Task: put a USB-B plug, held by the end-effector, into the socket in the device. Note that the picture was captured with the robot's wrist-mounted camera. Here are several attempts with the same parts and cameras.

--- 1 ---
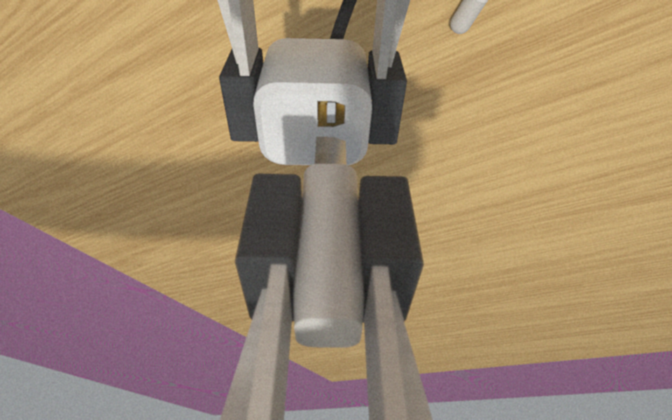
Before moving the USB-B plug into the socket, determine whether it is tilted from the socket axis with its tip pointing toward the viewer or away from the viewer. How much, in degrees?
0°

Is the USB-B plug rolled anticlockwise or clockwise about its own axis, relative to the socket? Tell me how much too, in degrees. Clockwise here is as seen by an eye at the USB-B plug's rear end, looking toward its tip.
0°

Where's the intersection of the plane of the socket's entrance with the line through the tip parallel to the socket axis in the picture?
[331, 114]

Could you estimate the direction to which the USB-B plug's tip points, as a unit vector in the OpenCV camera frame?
[0.01, -0.72, 0.69]

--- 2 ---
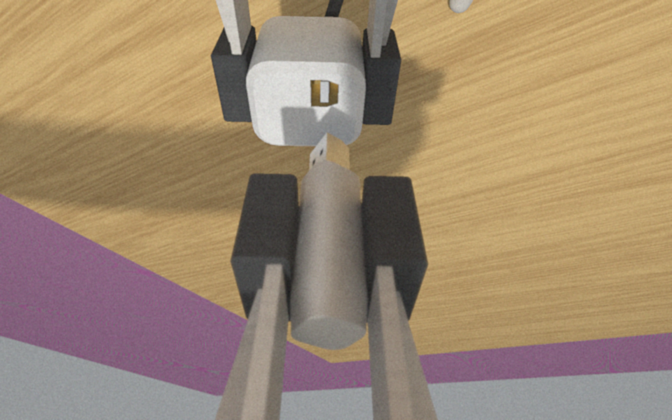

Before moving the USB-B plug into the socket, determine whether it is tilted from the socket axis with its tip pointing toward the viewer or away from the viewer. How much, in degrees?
away, 2°

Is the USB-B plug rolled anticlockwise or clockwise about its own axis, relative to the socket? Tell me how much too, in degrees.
clockwise, 31°

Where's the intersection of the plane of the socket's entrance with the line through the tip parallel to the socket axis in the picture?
[331, 105]

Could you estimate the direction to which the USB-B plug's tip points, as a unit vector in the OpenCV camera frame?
[0.01, -0.72, 0.69]

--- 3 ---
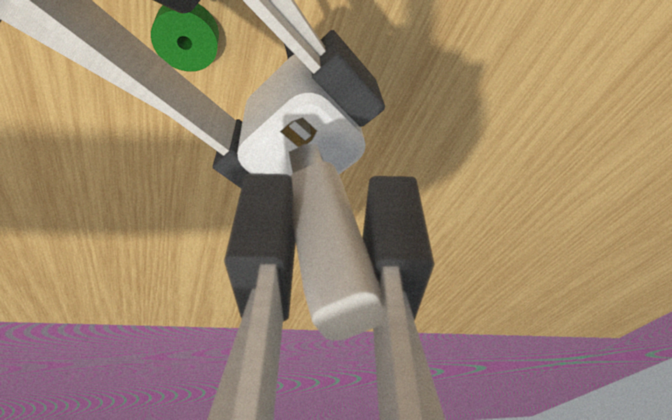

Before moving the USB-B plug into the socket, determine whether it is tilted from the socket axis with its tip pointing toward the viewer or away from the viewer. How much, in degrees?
away, 4°

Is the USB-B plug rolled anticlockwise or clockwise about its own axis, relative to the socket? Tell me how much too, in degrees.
clockwise, 20°

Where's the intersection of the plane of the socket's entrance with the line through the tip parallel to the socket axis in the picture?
[306, 131]

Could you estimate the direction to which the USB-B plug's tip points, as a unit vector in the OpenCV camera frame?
[-0.18, -0.62, 0.76]

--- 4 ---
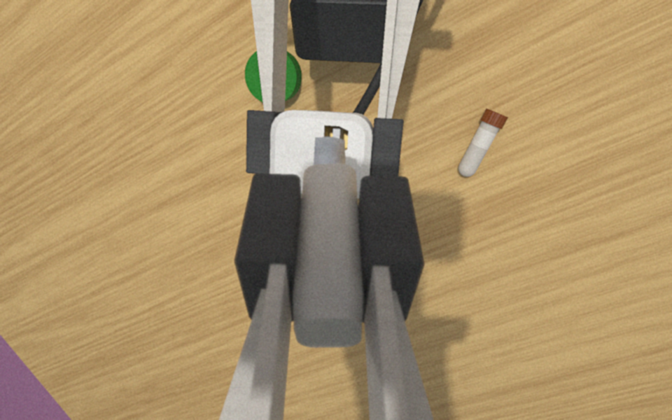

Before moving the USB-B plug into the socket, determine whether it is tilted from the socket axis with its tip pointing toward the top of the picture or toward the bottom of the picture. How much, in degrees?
up, 32°

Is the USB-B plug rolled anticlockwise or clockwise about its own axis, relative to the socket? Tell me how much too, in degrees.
anticlockwise, 4°

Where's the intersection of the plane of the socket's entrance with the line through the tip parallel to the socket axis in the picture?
[341, 141]

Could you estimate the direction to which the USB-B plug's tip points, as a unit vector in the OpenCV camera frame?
[0.01, -0.72, 0.69]

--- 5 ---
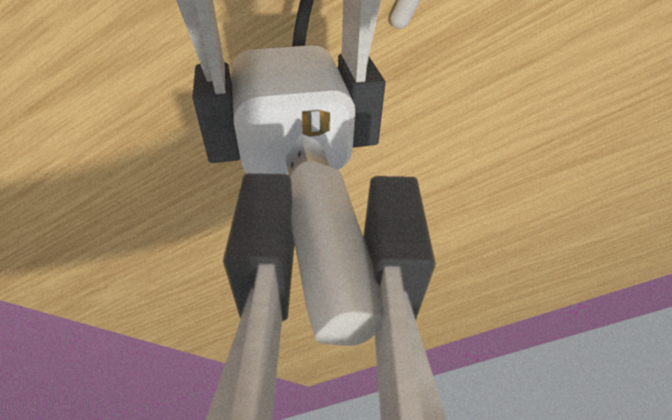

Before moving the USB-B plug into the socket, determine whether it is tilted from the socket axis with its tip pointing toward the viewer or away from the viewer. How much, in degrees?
0°

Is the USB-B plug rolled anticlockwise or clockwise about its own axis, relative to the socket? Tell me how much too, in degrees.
clockwise, 32°

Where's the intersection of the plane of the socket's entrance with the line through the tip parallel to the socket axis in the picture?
[298, 124]

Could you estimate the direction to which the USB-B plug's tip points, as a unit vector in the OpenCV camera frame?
[-0.20, -0.70, 0.68]

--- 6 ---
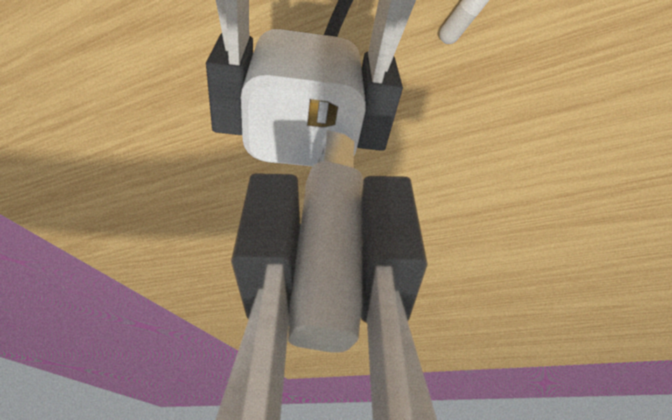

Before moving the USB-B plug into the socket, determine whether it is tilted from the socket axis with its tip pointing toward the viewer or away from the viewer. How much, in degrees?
toward, 4°

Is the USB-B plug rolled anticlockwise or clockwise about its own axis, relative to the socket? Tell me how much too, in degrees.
clockwise, 10°

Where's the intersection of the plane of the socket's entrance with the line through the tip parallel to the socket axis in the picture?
[336, 117]

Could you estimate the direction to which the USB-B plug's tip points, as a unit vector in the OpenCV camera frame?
[0.06, -0.77, 0.63]

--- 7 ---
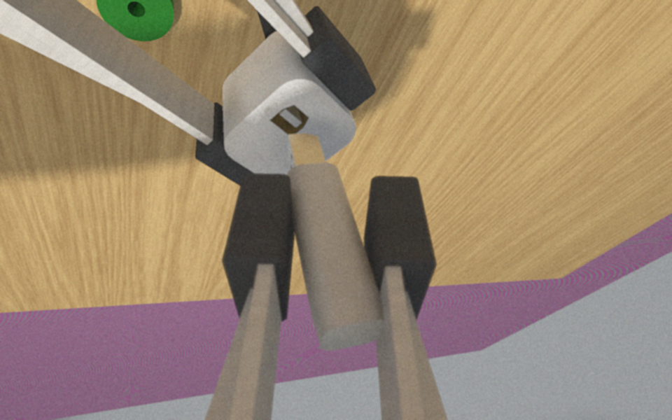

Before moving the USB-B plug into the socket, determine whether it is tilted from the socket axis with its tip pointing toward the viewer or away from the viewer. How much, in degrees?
toward, 2°

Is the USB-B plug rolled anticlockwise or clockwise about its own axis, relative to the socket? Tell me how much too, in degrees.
clockwise, 44°

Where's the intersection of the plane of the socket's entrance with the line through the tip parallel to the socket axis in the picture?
[296, 117]

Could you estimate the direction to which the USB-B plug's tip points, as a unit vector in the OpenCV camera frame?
[-0.22, -0.76, 0.62]

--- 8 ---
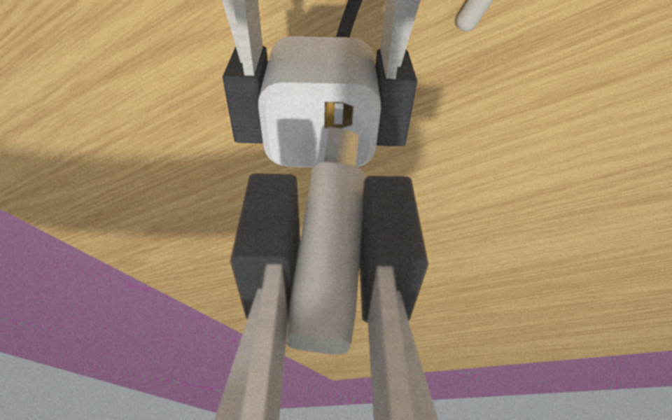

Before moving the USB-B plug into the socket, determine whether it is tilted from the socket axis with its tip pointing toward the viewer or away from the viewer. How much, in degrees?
toward, 9°

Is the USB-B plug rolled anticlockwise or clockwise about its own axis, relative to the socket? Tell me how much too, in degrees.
clockwise, 6°

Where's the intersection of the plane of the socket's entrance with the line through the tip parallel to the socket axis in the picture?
[341, 111]

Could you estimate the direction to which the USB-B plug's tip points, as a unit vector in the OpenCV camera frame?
[0.10, -0.82, 0.56]
